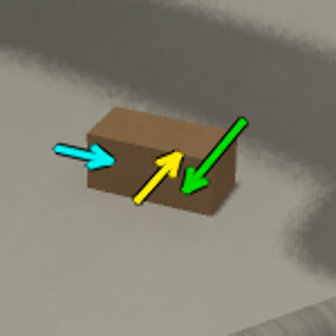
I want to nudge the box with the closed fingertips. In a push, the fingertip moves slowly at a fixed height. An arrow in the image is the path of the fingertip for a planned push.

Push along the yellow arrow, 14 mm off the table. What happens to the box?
It slides, and turns counterclockwise by about 25° (seen from above).
